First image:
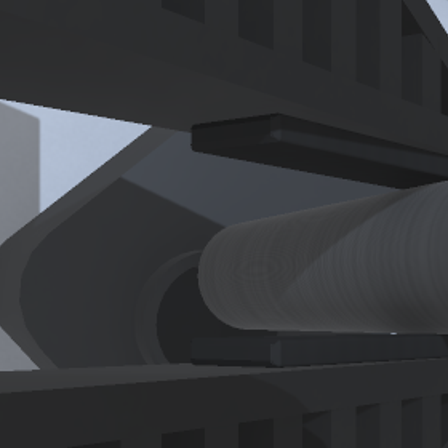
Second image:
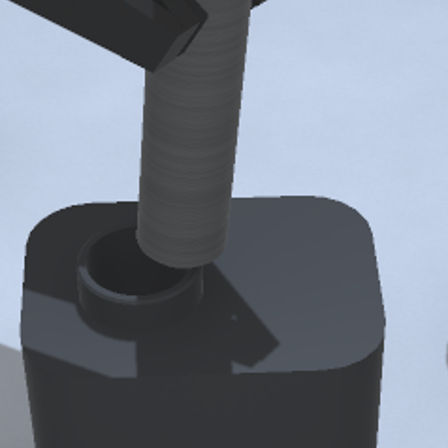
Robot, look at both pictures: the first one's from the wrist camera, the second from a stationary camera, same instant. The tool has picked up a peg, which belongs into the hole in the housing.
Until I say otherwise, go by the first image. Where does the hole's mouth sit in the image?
(218, 324)
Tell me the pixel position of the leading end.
(245, 276)
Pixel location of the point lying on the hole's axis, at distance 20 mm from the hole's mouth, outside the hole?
(272, 334)
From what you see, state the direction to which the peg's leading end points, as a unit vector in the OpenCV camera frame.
[-0.51, 0.00, 0.86]
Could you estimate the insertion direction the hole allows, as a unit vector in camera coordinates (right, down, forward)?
[-0.44, -0.05, 0.90]
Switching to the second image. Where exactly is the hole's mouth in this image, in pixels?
(138, 260)
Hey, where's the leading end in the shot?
(181, 244)
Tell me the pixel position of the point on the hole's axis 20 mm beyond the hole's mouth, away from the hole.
(131, 146)
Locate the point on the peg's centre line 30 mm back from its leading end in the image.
(194, 70)
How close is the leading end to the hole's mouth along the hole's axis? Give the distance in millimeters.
0.6 mm
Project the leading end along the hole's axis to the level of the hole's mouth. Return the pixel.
(181, 247)
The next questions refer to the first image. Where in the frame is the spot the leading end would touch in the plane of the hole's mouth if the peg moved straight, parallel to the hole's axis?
(243, 276)
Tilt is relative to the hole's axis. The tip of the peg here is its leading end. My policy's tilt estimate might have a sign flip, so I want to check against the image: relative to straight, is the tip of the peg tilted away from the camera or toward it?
The tip is tilted toward the camera.
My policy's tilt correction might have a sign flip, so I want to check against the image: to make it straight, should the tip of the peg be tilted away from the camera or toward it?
The tip should be tilted away from the camera.
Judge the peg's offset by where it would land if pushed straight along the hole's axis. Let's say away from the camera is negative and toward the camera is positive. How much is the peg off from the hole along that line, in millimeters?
-2.4 mm
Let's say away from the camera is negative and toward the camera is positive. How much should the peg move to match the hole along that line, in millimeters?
+2.4 mm
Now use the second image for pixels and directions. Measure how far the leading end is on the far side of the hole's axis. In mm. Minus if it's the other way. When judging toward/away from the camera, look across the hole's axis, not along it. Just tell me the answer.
2.3
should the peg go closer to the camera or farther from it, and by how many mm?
closer to the camera, 2.3 mm
